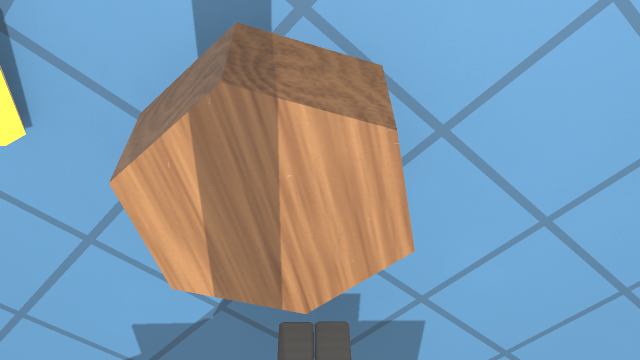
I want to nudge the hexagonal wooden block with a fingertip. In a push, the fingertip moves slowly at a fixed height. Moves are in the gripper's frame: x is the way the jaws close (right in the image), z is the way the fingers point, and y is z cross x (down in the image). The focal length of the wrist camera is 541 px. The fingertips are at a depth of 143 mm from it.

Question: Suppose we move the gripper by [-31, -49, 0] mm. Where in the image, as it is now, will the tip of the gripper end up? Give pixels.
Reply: [164, 213]

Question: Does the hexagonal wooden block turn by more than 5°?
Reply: Yes

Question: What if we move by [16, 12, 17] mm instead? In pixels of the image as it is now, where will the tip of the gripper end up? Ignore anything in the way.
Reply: [365, 324]
